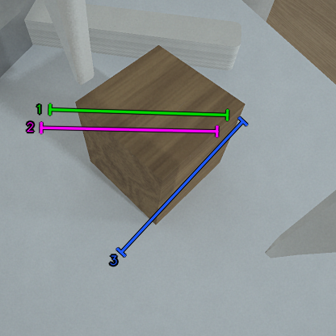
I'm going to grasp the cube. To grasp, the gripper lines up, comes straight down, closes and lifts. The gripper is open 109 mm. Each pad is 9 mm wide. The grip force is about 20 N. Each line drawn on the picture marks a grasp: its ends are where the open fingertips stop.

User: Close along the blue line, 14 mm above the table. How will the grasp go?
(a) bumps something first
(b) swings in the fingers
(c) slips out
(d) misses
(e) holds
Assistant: e
